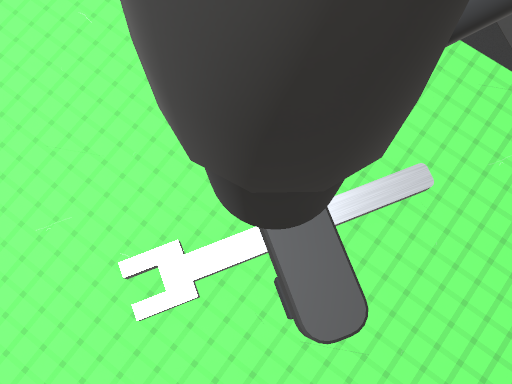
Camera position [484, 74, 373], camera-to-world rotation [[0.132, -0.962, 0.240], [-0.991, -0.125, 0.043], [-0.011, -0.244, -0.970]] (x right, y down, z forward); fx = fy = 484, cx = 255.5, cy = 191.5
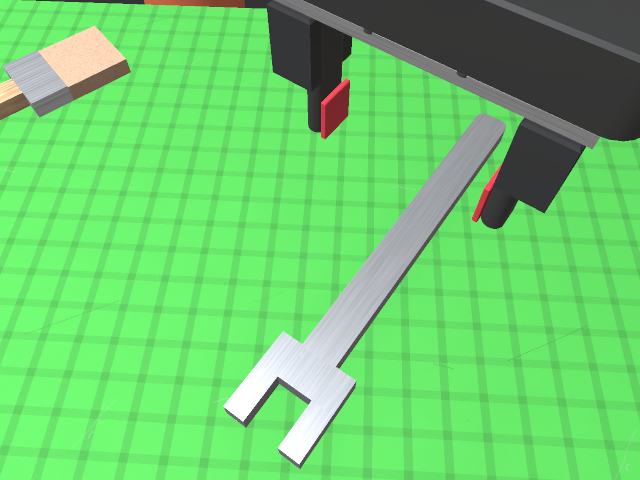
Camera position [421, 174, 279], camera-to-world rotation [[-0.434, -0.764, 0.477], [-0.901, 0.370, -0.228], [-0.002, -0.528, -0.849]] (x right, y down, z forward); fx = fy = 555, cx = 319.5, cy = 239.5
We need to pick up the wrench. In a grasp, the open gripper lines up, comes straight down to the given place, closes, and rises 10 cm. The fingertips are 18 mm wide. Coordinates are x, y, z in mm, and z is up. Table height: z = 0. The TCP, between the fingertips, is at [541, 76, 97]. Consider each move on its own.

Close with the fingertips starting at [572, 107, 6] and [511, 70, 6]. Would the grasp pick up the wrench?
Yes.

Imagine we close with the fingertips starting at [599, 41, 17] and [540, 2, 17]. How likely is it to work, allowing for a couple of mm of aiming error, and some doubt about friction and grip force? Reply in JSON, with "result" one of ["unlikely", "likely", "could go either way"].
{"result": "unlikely"}

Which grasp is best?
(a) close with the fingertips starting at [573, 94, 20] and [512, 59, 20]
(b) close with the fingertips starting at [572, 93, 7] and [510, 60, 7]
(b)

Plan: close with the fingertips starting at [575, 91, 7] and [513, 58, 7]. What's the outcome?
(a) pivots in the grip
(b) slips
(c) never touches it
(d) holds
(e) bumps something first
d

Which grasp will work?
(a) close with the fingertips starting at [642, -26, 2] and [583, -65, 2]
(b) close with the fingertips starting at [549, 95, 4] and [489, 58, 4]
(b)

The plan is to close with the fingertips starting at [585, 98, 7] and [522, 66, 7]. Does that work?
Yes.

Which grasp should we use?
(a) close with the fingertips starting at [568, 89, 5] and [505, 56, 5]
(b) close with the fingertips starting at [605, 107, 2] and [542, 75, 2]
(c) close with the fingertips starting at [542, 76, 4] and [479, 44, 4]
(a)
